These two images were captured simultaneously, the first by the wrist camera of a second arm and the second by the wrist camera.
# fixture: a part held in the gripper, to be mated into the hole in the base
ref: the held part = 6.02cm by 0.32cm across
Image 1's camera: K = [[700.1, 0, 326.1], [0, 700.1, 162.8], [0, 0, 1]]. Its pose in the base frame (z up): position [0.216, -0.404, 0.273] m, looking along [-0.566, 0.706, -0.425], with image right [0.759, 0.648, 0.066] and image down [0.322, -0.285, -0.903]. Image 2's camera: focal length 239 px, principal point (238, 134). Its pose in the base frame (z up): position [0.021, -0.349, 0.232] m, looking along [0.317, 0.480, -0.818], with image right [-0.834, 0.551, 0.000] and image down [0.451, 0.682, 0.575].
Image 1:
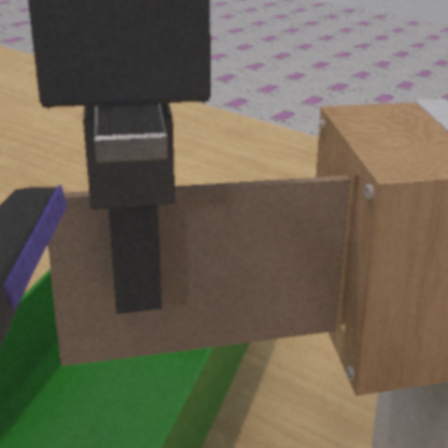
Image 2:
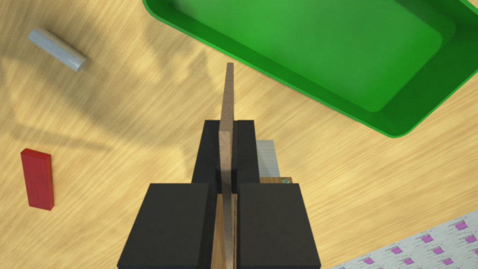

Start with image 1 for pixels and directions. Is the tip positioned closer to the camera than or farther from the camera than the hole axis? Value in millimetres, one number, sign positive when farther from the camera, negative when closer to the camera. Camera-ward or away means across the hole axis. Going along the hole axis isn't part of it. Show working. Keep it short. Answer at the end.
Image 1: tip at (341, 257), hole at (349, 256)
Image 2: tip at (231, 225), hole at (231, 228)
Let g be the gap along the axis, d the offset away from image 1's camera, and s the offset downward in image 1
s ≈ 0.1 mm
In image 1 it looks 2.8 mm out along the axis: 0.95 g + 0.3 d = 2.8
In image 2 it looks 0.0 mm across the axis (right is positive): 0.85 d - 0.52 s = 0.0
Solving: g = 2.9 mm, d = 0.1 mm
Final answer: 0.1
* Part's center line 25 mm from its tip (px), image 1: (268, 264)
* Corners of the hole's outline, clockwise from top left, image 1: (354, 173), (358, 178), (343, 331), (340, 324)
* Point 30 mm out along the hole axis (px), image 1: (261, 264)
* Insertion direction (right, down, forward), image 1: [0.96, -0.06, 0.28]
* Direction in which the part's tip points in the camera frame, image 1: [0.96, -0.05, 0.28]
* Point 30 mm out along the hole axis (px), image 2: (230, 196)
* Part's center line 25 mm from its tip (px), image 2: (230, 199)
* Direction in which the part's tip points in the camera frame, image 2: [0.00, 0.81, 0.58]
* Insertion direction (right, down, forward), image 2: [0.00, 0.82, 0.58]
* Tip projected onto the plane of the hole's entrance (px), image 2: (231, 228)
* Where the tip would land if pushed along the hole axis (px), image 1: (349, 256)
